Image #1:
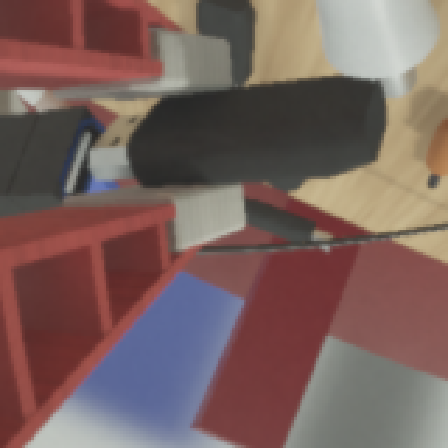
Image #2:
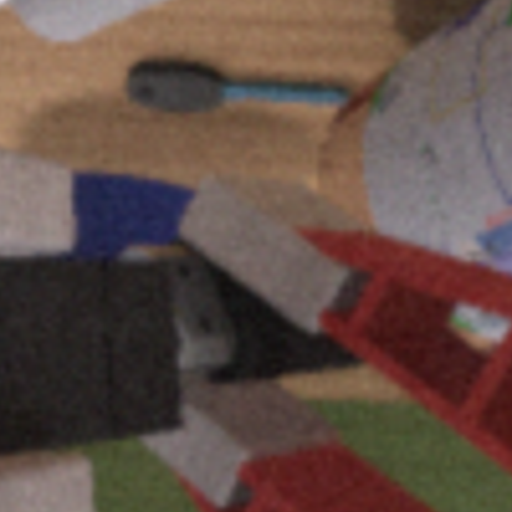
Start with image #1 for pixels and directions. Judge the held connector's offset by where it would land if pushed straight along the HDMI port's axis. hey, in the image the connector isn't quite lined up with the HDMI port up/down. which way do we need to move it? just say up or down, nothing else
down
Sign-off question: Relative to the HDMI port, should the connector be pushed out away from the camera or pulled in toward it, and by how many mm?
In toward the camera, 4 mm
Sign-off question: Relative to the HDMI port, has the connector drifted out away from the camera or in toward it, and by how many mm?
Out away from the camera, 4 mm
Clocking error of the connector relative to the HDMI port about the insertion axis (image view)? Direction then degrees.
CW 22 deg
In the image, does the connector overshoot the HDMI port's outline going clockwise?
Yes.
